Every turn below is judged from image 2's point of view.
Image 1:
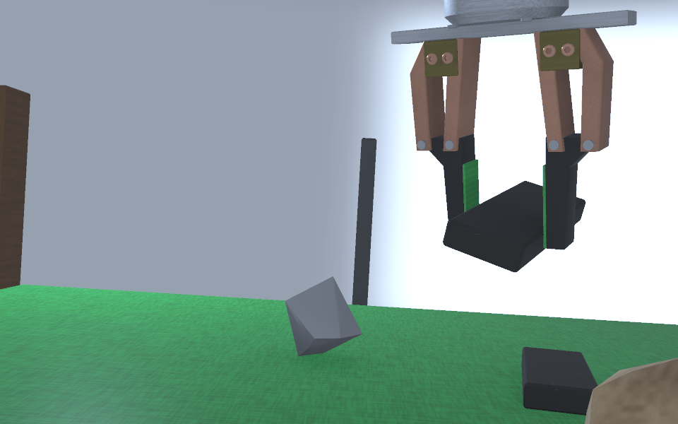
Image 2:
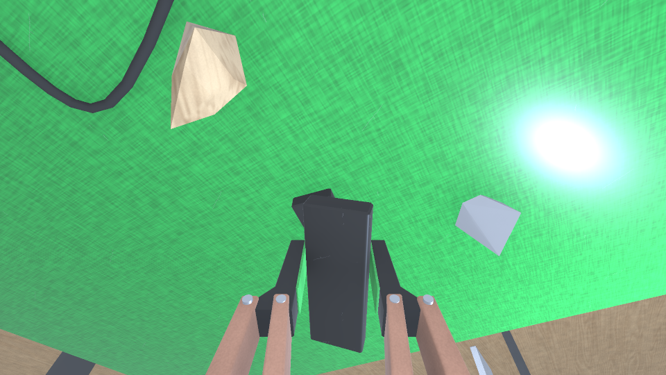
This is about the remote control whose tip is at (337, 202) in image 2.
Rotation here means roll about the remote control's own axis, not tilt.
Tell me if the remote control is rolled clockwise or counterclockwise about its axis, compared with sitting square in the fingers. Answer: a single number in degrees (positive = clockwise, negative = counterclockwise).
16
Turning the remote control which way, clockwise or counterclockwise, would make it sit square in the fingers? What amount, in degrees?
16 deg counterclockwise
